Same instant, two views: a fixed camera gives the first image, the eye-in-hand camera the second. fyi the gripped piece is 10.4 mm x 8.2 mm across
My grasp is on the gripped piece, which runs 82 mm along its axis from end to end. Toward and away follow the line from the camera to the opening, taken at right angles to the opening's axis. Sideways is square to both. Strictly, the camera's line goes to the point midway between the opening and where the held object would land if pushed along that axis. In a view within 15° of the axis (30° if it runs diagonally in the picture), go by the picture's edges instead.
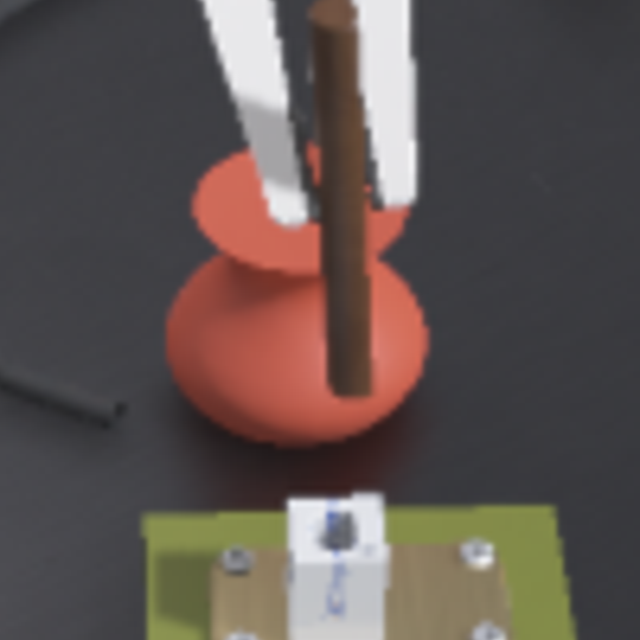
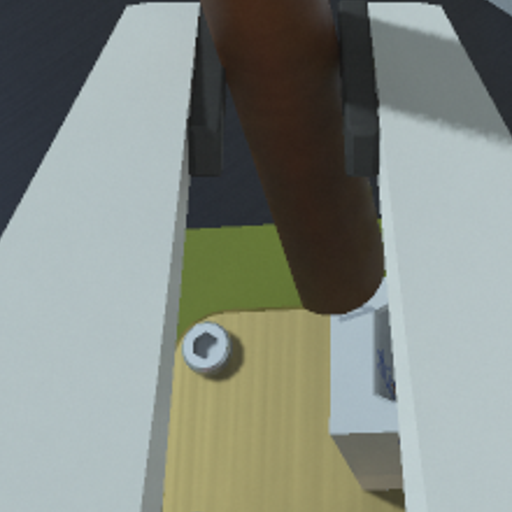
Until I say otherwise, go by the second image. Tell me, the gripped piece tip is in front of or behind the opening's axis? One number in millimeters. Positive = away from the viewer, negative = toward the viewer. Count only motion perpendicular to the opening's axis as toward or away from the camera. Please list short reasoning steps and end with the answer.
The second image: tip at [333, 264], opening at [406, 351]
The first image: tip at [355, 383], opening at [337, 529]
Let g be the gap along the axis, d the offset away from the second image's camera, and s the offset to the right in the second image
s ≈ -3.1 mm
In the second image it looks 10.1 mm out along the axis: 0.35 g + 0.94 d + 0.02 s = 10.1
In the first image it looks 26.2 mm out along the axis: 0.73 g - 0.59 d - 0.33 s = 26.2
Solving: g = 33.2 mm, d = -1.6 mm
Answer: -1.6
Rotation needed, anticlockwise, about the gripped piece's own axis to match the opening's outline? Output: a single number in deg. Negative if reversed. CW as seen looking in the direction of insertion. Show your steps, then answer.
Across its tip, its midline runs from [295, 265] to [370, 262]
Matched to the opening, that would run from [295, 265] to [370, 263]
So it's rolled about 1° anticlockwise
Answer: -1
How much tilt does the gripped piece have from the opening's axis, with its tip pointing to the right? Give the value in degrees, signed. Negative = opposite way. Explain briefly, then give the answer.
Tip at [333, 264]
50 mm back along its center line: [261, 13]
If it were straight, that would be at [215, 16]
The difference has a component of 43.0 px to the right
At about 13.2 px/mm, that's 43.0 / 13.2 = 3.3 mm
Its top leans asin(3.3 / 50) = 4° that way, so its tip points to the left
Answer: -4
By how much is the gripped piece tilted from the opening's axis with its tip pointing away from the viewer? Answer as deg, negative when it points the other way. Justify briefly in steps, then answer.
Tip at [333, 264]
50 mm back along its center line: [261, 13]
If it were straight, that would be at [215, 16]
The difference has a component of 16.5 px toward the viewer
At about 11.33 px/mm, that's 16.5 / 11.33 = 1.5 mm
Its top leans asin(1.5 / 50) = 2° that way, so its tip points away from the viewer
Answer: 2
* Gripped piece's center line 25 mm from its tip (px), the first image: [351, 276]
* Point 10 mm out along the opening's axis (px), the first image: [339, 489]
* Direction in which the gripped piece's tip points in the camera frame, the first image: [0.00, 0.81, 0.58]
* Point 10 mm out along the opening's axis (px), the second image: [392, 320]
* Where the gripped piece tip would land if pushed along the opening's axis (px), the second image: [386, 376]
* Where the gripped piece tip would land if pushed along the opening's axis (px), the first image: [348, 519]
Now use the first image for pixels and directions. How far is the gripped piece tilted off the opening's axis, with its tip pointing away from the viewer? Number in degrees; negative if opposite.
0
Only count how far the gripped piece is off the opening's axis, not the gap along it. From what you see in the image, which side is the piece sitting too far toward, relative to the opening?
The right
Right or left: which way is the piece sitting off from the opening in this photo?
right
